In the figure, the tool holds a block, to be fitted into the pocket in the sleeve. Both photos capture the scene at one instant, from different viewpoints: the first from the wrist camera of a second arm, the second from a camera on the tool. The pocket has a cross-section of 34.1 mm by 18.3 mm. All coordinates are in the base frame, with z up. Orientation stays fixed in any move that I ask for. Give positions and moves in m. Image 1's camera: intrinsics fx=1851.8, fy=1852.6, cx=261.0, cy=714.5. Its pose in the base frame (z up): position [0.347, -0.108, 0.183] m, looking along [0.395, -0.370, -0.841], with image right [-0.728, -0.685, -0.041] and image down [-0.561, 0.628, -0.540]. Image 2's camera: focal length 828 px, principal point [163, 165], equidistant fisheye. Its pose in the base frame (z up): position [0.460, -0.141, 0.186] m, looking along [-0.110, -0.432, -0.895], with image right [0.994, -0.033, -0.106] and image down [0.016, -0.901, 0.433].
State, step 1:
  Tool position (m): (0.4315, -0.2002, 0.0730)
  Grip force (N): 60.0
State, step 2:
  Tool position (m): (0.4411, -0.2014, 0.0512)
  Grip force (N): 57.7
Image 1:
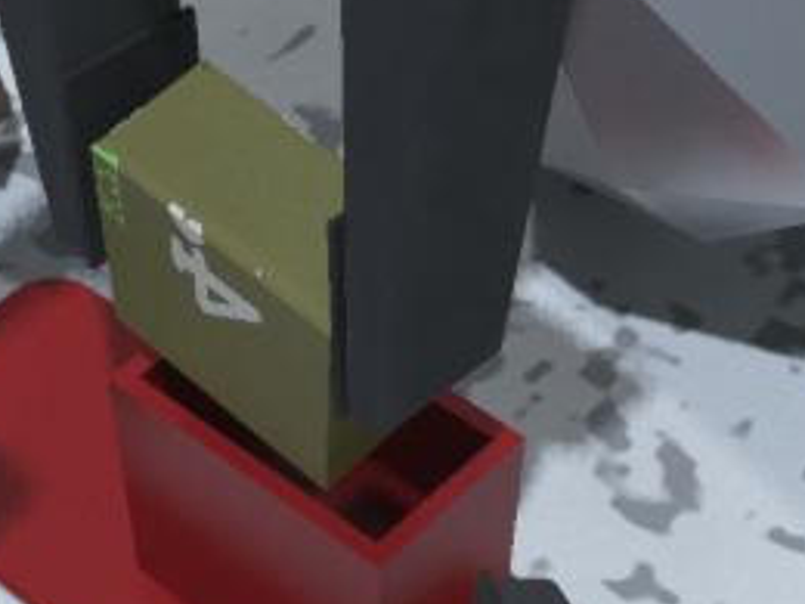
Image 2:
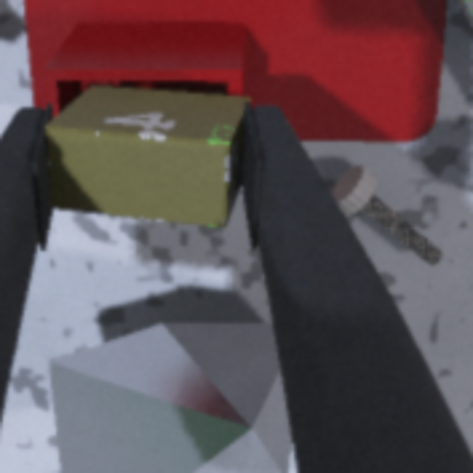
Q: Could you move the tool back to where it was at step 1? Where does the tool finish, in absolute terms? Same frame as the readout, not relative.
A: (0.4315, -0.2002, 0.0730)
